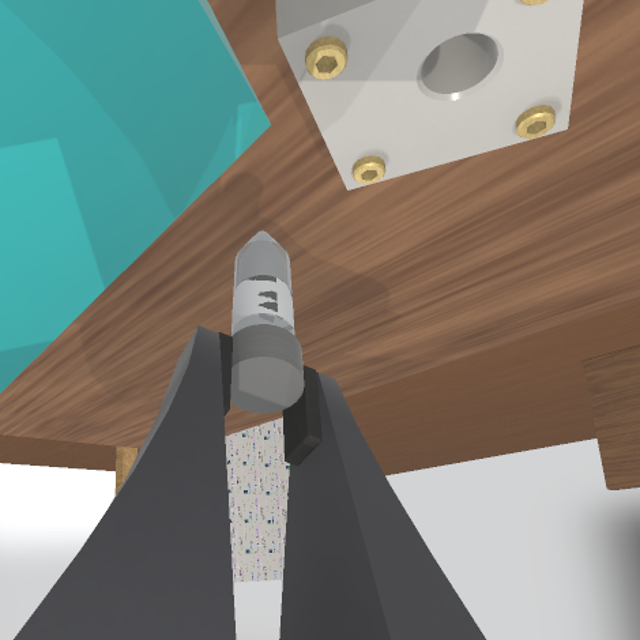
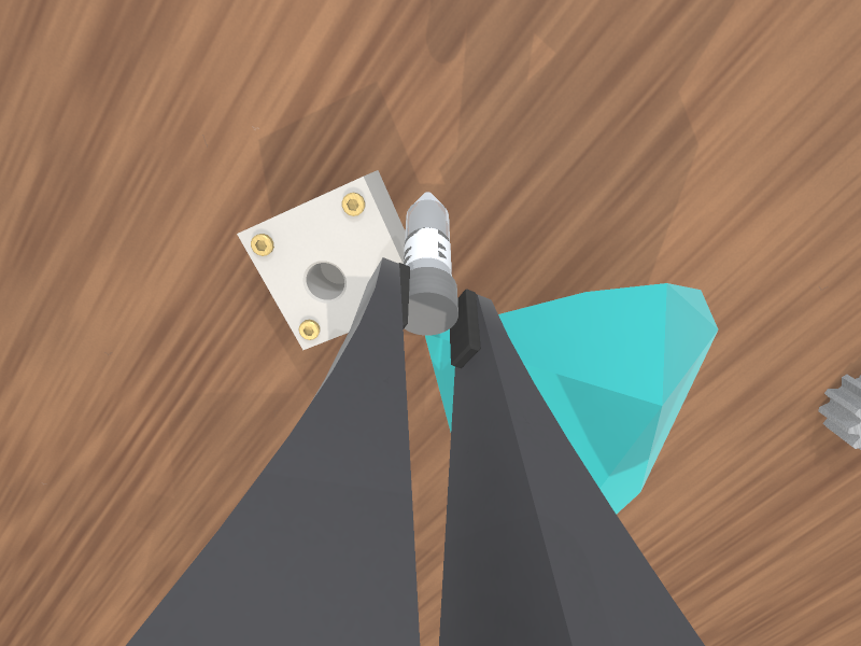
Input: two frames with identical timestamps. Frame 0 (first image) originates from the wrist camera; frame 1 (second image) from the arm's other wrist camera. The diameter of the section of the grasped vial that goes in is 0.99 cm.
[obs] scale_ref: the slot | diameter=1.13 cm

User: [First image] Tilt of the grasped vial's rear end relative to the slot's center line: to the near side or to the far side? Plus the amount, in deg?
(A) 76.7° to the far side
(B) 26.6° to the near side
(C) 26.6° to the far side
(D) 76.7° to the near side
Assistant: B
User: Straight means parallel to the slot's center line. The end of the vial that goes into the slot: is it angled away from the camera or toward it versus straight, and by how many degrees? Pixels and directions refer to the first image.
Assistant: Away from the camera, 26.6°
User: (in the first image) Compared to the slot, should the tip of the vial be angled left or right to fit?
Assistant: Right.
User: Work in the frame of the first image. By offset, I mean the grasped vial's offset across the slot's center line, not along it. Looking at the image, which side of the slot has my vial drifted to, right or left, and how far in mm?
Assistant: Left, 35 mm
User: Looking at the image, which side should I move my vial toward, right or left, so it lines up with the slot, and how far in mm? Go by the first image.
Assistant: Right, 35 mm
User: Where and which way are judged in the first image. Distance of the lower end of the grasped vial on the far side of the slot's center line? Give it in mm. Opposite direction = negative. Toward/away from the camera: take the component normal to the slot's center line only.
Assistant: 19
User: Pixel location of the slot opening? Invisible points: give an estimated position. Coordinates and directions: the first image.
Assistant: (459, 69)
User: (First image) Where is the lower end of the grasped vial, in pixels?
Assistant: (262, 236)
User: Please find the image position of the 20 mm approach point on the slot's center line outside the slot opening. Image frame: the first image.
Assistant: (476, 181)
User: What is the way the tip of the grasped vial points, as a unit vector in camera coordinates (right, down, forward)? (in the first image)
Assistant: [0.00, -0.75, 0.67]
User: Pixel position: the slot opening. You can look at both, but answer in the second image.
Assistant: (324, 282)
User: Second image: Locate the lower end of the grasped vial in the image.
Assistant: (427, 196)
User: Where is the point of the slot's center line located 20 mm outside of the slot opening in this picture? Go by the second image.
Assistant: (304, 305)
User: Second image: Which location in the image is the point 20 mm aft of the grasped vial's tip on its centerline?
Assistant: (427, 248)
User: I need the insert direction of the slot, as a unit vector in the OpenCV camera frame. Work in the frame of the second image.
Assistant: [0.04, -0.37, 0.93]
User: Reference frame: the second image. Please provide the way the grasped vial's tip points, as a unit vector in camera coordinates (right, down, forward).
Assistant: [0.00, -0.75, 0.67]
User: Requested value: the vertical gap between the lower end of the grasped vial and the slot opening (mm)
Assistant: 12
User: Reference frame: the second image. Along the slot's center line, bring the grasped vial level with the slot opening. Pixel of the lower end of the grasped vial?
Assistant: (429, 191)
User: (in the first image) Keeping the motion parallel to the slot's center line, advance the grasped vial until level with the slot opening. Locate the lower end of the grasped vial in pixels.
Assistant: (259, 181)
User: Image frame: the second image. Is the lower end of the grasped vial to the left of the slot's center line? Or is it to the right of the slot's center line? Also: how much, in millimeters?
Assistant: 31 mm right
